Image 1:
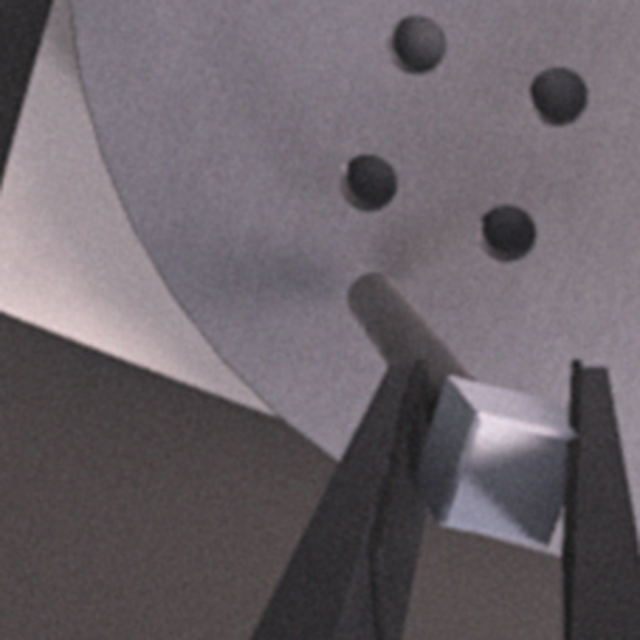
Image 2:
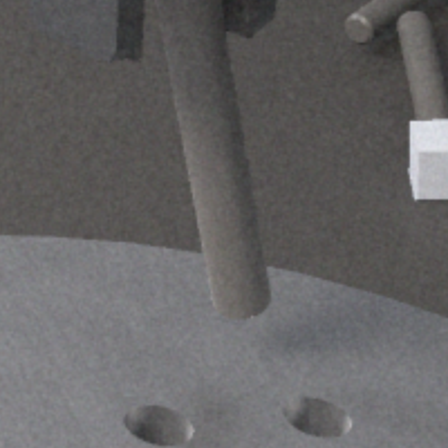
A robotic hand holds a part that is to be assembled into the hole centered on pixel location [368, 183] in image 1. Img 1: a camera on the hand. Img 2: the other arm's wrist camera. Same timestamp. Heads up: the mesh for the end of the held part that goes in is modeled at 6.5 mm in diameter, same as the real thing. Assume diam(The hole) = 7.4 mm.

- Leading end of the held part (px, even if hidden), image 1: (371, 296)
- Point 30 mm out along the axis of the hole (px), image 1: (323, 236)
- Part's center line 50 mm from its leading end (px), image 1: (490, 451)
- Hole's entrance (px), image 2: (317, 417)
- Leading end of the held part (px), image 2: (242, 303)
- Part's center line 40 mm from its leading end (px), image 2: (190, 12)
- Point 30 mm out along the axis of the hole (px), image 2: (370, 173)
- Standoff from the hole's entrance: 7.4 mm
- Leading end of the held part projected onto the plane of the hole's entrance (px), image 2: (231, 359)
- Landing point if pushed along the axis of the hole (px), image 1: (380, 281)
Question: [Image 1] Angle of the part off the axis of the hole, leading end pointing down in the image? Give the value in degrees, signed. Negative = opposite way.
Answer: -2
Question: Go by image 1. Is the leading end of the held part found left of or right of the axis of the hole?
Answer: Right
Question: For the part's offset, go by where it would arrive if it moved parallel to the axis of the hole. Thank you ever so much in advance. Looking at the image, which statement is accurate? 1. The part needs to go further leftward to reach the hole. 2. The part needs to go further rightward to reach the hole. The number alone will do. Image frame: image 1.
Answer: 1
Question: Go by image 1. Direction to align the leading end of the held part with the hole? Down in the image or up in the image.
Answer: Up
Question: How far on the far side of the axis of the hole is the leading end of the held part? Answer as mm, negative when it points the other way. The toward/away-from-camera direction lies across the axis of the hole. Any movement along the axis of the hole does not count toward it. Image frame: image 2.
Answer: +7.3
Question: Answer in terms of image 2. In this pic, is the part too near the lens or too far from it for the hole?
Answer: Too far
